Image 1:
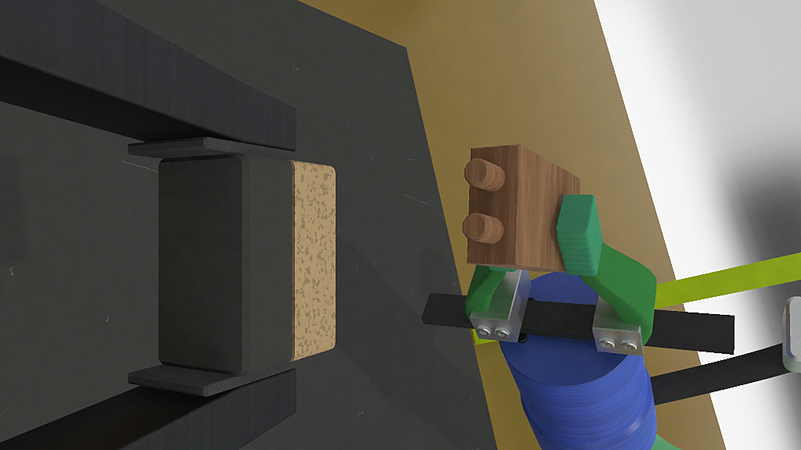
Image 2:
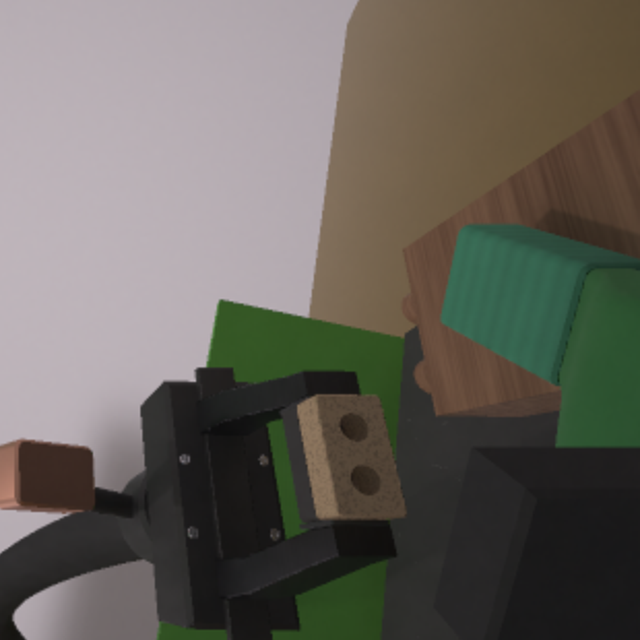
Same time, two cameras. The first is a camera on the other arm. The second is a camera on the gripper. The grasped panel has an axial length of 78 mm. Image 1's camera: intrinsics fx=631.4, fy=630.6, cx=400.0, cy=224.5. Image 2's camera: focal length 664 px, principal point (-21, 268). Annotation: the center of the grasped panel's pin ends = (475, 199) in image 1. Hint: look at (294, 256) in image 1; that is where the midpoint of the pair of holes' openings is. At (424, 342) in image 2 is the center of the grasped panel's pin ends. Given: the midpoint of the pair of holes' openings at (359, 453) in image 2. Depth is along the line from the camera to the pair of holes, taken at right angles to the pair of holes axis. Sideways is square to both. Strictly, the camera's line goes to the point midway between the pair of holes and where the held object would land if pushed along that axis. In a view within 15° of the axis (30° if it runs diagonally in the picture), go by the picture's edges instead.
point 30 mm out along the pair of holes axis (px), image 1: (366, 251)
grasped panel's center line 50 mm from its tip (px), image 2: (594, 275)
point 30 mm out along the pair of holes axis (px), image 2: (416, 434)
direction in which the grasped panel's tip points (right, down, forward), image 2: [0.08, 0.33, 0.94]
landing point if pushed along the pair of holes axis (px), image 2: (301, 407)
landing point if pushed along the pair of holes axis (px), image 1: (357, 187)
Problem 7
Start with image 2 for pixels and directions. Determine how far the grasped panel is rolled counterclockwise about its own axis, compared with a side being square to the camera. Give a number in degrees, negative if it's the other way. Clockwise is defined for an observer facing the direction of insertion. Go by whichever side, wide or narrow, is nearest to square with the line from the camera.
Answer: -22
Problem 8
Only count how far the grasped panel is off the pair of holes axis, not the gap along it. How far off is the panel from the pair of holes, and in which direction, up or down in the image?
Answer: 19 mm up
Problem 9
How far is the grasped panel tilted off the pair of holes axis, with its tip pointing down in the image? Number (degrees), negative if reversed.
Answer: -4
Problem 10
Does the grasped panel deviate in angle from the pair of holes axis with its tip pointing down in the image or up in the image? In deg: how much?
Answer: up, 4 degrees
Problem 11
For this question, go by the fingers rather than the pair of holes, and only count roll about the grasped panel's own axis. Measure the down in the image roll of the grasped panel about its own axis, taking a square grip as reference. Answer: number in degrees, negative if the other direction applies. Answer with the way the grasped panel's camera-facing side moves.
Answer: -1
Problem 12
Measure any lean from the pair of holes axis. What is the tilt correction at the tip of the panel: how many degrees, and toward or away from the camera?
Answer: 6° toward the camera
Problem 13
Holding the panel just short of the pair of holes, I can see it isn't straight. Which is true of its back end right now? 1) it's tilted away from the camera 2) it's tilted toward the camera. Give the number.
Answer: 2
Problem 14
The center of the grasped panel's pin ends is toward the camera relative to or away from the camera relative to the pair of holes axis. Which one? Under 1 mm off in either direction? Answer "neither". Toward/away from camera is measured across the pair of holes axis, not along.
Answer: toward
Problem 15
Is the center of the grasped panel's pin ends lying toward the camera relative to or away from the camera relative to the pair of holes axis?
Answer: toward
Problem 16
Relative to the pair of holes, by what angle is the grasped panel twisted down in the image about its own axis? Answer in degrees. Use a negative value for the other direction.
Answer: 0
